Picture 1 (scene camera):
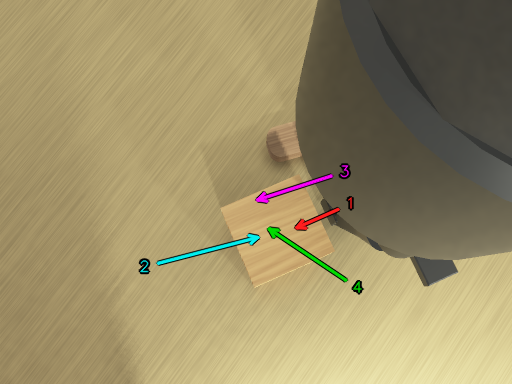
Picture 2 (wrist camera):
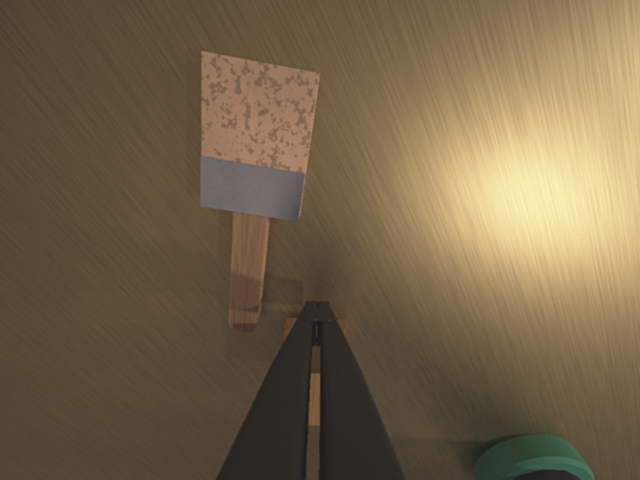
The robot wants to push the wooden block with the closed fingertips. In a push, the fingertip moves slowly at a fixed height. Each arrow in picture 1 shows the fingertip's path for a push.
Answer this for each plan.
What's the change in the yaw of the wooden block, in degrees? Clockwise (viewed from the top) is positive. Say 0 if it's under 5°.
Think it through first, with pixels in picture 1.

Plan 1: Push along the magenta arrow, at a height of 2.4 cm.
Center of mass: [275, 234]
Path: [331, 176] to [258, 199]
Looking along the push, its line passes 2.0 cm right of the center of mass.
Pushing on the right turns it counterclockwise.
Answer: -40
